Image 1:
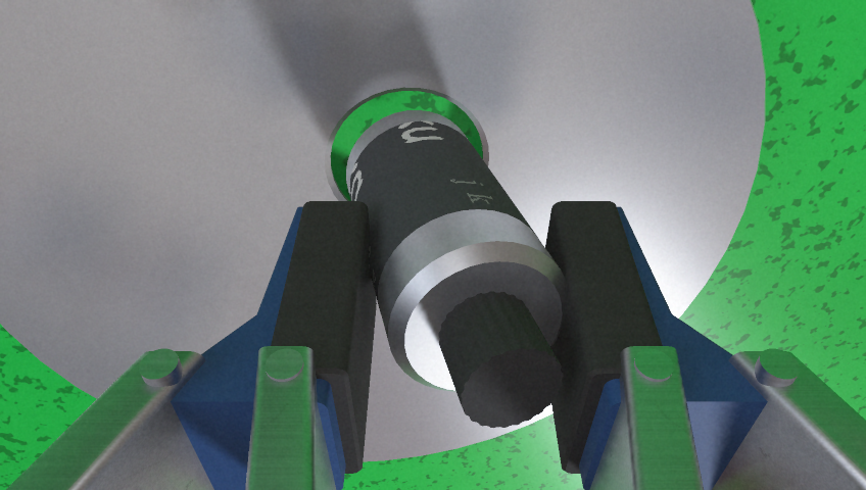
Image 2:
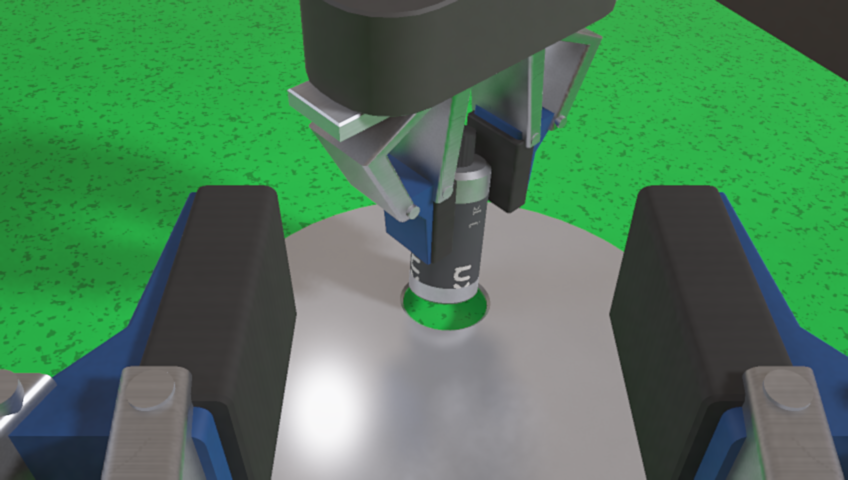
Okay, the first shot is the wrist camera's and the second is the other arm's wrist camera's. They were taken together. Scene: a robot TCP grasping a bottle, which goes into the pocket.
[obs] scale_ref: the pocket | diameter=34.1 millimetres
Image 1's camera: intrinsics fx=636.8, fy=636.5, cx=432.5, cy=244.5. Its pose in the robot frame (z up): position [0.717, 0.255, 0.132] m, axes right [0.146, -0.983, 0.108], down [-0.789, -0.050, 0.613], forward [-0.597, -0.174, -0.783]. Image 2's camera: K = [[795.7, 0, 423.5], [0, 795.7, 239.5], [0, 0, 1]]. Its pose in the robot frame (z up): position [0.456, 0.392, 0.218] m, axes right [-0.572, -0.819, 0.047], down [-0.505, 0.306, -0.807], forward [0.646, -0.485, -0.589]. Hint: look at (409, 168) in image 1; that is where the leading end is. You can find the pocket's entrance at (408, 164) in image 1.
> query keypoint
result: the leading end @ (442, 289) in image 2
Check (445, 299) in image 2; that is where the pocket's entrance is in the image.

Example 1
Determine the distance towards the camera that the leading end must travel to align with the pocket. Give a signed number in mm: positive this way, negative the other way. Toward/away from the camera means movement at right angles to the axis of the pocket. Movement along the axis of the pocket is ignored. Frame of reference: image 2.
1.2
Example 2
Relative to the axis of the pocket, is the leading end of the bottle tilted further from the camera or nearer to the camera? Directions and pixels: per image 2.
nearer
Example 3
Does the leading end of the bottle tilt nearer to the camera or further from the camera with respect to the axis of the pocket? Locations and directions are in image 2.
nearer
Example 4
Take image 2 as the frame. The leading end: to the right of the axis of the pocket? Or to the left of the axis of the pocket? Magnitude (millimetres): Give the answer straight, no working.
left, 1.3 mm
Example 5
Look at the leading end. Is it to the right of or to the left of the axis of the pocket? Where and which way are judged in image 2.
left
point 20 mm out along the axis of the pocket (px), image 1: (415, 216)
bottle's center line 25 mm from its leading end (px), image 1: (436, 226)
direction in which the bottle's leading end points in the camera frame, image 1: [-0.23, -0.52, 0.82]
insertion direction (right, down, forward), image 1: [-0.11, -0.61, 0.78]
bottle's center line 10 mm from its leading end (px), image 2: (444, 267)
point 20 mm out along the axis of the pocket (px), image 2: (448, 260)
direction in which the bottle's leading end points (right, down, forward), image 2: [-0.07, 0.89, 0.46]
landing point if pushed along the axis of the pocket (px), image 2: (442, 297)
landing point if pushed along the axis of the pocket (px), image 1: (407, 157)
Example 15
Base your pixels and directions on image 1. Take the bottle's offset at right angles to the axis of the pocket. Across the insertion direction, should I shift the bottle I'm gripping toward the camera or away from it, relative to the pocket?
I should shift it away from the camera.
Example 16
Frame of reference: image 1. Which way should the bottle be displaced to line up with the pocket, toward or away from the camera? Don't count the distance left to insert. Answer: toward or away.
away
